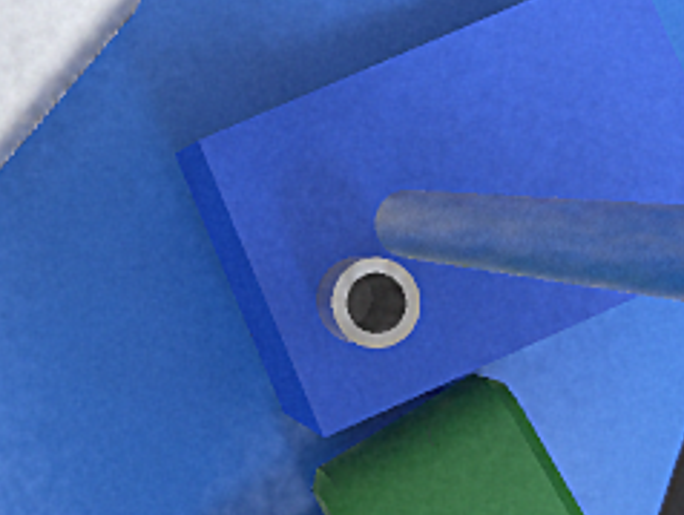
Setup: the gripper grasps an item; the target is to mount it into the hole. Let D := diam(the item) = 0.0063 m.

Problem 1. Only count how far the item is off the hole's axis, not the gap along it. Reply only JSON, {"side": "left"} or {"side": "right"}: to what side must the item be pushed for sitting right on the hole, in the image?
{"side": "right"}

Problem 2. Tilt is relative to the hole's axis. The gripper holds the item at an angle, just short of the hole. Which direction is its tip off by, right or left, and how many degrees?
Left, 7 degrees

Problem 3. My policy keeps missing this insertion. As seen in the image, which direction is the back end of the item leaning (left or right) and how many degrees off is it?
Right, 7 degrees

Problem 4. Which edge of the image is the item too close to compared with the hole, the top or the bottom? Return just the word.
top

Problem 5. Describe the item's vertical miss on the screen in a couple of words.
Too far up

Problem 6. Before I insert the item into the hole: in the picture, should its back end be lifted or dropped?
Lifted
